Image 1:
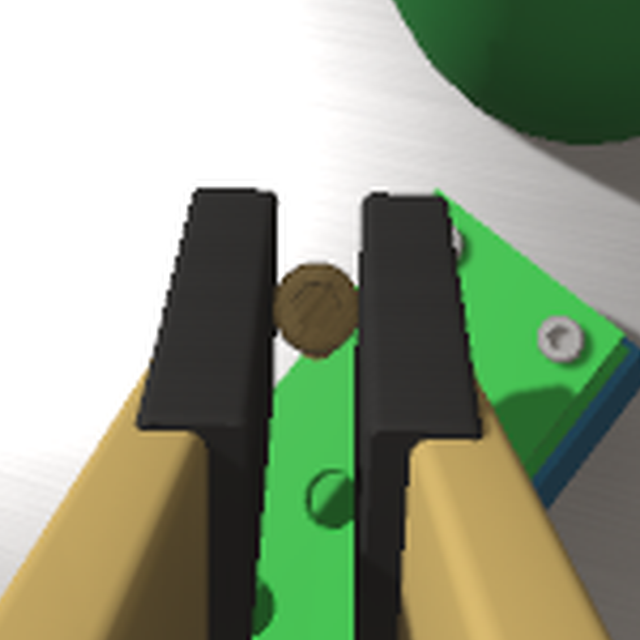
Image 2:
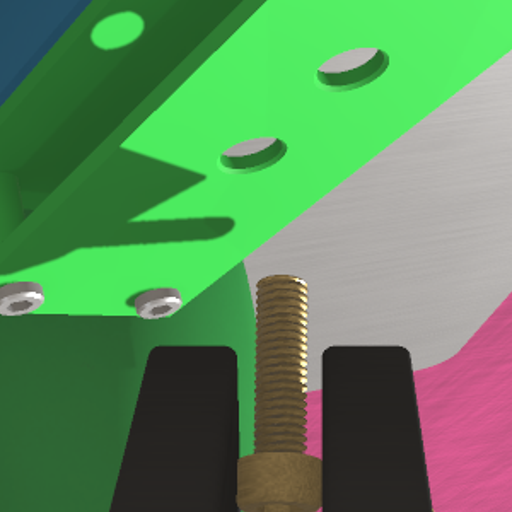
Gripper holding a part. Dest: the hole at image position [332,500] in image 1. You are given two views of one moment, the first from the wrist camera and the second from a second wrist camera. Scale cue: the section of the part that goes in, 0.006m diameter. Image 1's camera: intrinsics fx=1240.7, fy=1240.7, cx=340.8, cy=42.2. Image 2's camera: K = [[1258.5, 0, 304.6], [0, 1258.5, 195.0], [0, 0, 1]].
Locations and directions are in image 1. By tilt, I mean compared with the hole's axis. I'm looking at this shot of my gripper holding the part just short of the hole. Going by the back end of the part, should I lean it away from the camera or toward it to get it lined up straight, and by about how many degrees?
Away from the camera, 15°

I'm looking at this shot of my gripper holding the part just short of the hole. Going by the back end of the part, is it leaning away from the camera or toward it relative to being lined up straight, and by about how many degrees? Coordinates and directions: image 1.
Toward the camera, 15°

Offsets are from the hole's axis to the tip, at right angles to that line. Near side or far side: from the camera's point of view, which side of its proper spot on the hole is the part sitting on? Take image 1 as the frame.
Far side

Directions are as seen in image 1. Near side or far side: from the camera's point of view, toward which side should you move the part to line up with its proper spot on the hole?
Near side

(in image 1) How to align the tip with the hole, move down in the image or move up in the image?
down

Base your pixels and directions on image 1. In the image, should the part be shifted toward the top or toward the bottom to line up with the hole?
Toward the bottom
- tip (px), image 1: (316, 336)
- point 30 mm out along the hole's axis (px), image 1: (258, 491)
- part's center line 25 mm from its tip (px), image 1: (316, 305)
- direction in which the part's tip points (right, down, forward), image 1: [-0.02, 0.35, 0.94]
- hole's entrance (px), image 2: (252, 156)
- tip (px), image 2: (282, 283)
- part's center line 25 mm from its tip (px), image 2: (279, 503)
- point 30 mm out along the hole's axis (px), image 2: (331, 432)
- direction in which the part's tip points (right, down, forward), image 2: [0.00, -0.90, 0.44]
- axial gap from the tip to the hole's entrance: 7.2 mm
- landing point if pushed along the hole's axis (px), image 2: (266, 228)
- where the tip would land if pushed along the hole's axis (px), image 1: (331, 344)

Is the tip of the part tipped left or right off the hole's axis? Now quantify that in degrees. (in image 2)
right, 15 degrees

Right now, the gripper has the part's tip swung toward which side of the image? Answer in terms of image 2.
Right
